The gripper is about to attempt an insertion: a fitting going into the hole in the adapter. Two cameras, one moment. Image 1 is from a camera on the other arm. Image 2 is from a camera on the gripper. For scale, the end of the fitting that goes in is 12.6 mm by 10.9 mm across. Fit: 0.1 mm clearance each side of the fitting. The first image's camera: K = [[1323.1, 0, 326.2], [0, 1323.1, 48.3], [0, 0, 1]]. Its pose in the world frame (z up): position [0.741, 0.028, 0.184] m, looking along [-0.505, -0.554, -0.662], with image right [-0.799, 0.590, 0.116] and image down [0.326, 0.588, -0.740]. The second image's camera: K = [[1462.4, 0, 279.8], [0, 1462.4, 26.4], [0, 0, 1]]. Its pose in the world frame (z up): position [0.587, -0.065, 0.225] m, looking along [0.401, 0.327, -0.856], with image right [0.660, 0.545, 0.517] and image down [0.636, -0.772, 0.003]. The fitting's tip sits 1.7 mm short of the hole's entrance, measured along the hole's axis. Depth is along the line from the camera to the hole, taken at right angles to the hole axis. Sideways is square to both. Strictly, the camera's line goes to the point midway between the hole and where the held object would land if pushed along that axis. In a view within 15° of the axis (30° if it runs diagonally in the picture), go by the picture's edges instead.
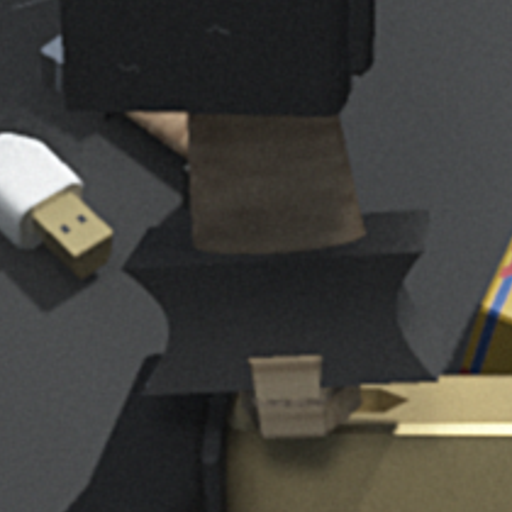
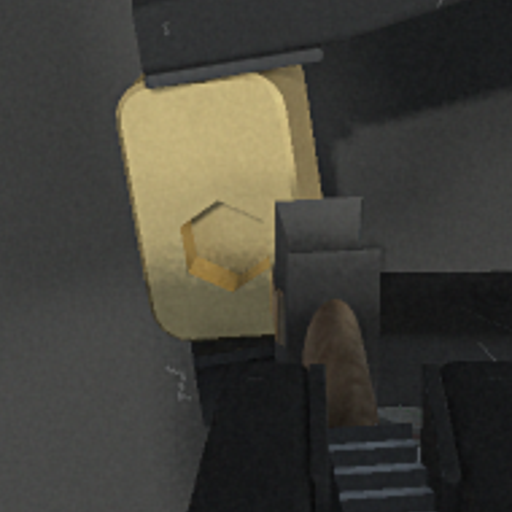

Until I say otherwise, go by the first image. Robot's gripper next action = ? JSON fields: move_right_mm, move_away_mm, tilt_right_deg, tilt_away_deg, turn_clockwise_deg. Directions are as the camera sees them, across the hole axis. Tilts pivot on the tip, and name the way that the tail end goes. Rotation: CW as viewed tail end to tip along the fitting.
{"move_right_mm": 5.4, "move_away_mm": 11.1, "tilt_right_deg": 7, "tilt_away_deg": 15, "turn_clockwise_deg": -8}
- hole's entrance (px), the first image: [352, 399]
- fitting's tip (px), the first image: [302, 410]
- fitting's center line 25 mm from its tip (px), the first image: [270, 181]
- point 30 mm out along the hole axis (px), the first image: [352, 129]
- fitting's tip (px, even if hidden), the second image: [312, 284]
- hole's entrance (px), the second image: [225, 246]
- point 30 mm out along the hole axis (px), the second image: [171, 352]
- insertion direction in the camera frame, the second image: [0.16, -0.25, 0.95]
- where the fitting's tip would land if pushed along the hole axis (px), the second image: [314, 278]
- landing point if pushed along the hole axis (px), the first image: [302, 427]
